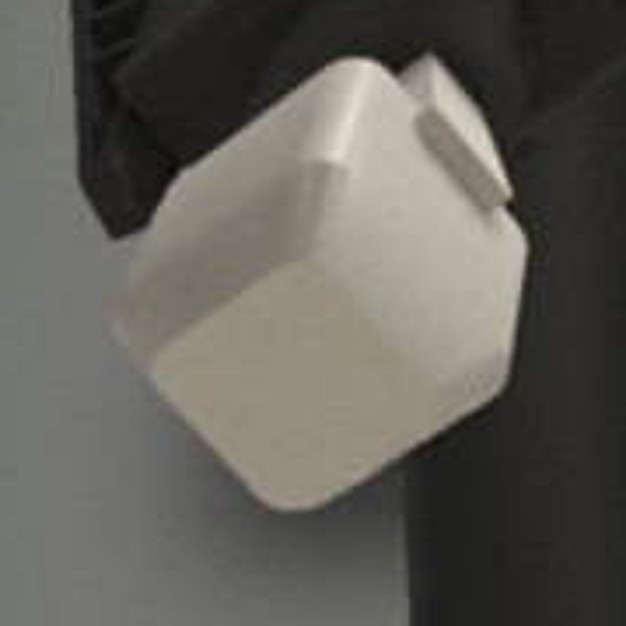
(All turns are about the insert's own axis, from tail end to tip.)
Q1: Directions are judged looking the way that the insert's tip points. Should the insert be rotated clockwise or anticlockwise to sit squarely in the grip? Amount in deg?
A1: Anticlockwise, 14°
